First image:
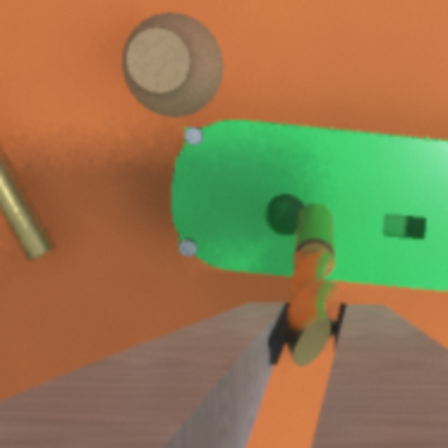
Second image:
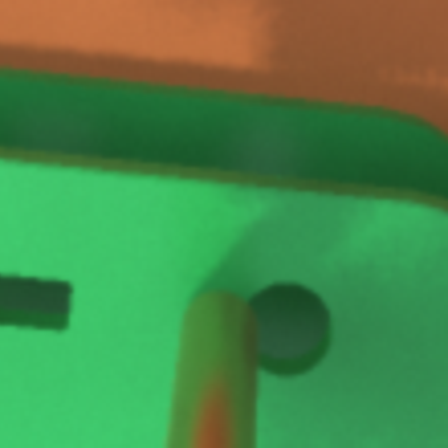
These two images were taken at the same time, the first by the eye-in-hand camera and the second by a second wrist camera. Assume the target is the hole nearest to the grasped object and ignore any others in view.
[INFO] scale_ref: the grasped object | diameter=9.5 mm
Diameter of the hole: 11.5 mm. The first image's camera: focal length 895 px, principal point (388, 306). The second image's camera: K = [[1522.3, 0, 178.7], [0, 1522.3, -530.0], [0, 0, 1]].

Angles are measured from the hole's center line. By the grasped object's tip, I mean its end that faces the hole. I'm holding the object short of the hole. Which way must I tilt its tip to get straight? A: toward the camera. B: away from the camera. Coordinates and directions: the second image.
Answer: A
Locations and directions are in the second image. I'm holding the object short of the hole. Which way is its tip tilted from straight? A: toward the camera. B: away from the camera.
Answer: B
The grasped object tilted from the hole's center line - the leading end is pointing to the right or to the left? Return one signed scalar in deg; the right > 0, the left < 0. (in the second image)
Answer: +3
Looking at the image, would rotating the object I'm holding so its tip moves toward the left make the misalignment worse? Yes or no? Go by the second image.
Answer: No
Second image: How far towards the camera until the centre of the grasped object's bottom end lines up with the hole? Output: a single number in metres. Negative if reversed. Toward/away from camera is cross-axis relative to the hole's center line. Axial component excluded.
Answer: -0.0017
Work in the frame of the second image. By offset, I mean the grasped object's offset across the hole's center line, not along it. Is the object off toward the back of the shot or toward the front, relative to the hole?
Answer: Toward the front
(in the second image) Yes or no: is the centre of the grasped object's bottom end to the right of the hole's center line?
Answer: No
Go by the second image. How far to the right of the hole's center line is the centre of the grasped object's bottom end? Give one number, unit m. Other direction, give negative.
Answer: -0.0081
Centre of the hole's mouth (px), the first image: (286, 215)
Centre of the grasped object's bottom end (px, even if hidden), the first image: (315, 219)
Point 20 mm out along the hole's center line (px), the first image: (278, 222)
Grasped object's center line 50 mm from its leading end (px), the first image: (314, 263)
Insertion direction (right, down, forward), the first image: [-0.02, -0.19, 0.98]
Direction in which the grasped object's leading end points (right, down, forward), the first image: [-0.07, -0.28, 0.96]
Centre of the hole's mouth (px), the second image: (286, 329)
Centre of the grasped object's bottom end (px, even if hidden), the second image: (220, 328)
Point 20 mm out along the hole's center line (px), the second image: (298, 429)
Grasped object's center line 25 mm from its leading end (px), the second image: (211, 434)
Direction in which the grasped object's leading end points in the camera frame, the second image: [0.06, 0.11, 0.99]
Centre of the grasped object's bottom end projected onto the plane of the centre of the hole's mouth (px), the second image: (219, 320)
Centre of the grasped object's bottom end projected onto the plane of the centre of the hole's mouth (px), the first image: (316, 219)
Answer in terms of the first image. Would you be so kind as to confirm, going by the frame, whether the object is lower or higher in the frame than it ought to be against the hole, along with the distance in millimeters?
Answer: Lower, 1.1 mm
